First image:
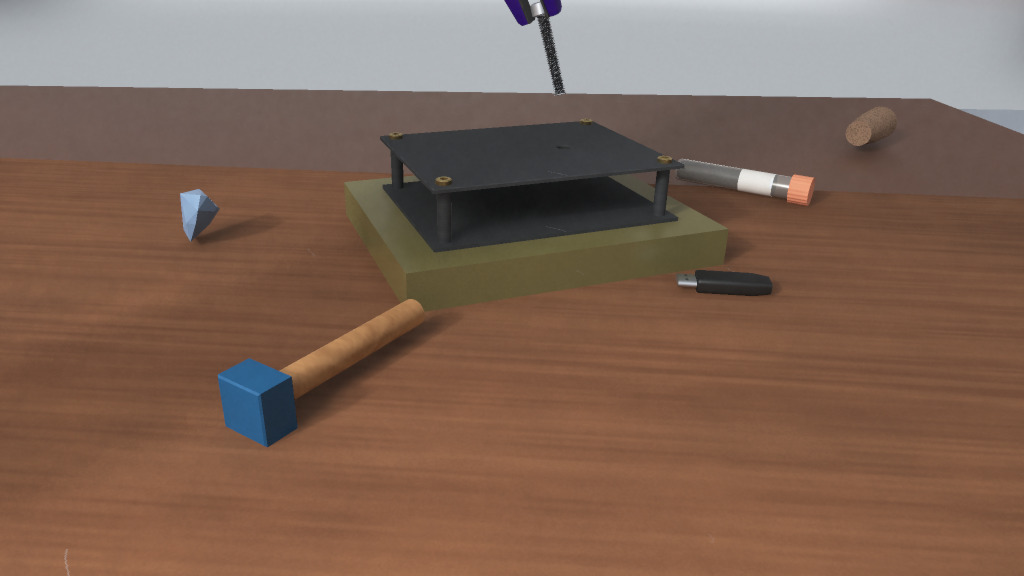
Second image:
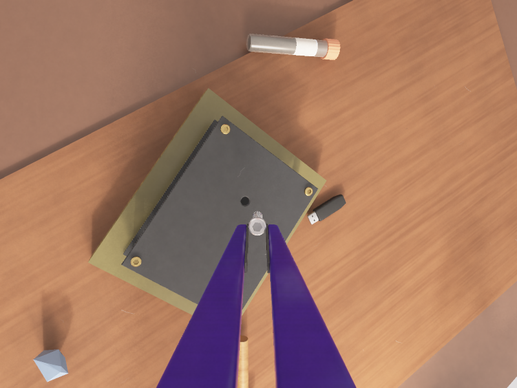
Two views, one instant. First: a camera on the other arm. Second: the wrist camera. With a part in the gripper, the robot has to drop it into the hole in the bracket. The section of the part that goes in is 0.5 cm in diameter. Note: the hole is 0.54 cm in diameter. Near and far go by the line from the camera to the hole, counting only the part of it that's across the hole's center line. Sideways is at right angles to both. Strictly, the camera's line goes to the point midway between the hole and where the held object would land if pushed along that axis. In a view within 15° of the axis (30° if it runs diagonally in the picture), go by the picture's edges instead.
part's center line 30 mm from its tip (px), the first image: [542, 15]
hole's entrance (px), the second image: [245, 201]
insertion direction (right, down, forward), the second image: [-0.33, -0.10, 0.94]
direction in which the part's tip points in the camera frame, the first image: [0.24, 0.95, 0.21]
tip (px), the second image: [257, 215]
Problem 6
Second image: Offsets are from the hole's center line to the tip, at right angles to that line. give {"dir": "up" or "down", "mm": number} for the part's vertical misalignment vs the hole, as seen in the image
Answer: {"dir": "down", "mm": 4.6}
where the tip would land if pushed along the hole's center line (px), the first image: [557, 149]
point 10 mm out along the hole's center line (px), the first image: [565, 122]
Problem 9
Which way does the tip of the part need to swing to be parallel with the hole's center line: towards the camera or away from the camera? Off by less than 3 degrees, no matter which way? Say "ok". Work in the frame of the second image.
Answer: towards
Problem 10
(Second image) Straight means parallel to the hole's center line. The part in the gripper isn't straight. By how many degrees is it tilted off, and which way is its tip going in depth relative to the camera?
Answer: 18.1°, tip away from the camera
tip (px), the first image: [560, 94]
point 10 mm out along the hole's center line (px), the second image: [250, 203]
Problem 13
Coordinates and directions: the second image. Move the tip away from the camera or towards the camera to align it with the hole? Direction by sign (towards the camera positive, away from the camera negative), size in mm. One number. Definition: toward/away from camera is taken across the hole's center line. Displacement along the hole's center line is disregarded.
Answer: 2.5
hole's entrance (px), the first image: [563, 146]
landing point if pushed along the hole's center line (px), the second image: [245, 209]
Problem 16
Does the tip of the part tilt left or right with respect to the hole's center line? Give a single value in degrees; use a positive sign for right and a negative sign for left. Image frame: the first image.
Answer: 15.9
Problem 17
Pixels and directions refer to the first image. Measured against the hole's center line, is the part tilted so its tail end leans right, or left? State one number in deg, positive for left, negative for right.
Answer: 15.9
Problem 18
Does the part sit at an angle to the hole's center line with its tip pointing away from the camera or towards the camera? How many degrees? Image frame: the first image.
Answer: towards, 11.0 degrees
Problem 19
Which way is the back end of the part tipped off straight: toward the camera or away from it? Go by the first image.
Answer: The back end is tipped away from the camera.
